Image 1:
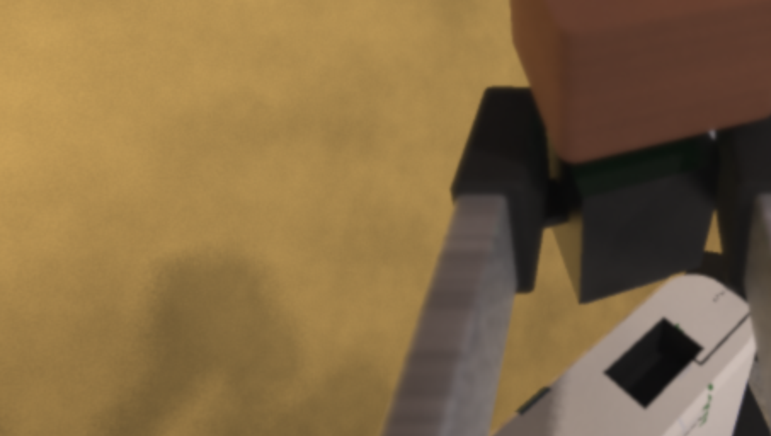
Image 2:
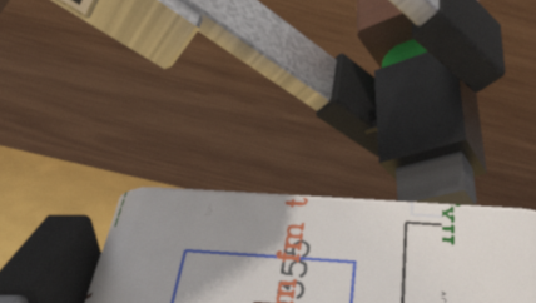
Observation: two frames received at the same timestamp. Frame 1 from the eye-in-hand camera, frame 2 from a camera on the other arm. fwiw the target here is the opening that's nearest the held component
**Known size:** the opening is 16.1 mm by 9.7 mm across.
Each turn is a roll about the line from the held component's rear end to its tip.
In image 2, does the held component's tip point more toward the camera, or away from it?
Toward

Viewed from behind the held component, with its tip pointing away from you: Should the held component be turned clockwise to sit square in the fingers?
Yes
